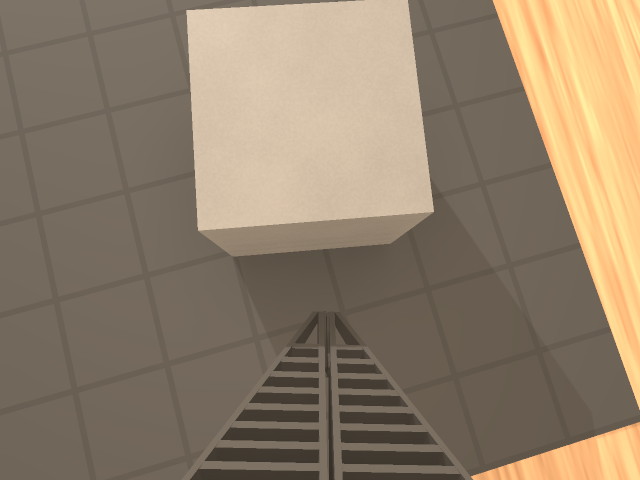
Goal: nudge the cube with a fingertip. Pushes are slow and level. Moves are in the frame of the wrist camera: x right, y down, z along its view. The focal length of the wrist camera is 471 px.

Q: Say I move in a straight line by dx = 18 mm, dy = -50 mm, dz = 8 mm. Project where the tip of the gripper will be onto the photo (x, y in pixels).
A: (380, 161)

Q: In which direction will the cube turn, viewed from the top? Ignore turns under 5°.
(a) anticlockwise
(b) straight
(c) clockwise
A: a

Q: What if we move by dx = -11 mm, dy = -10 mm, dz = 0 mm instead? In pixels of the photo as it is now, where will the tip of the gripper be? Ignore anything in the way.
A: (289, 284)

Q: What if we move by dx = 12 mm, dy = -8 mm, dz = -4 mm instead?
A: (366, 293)
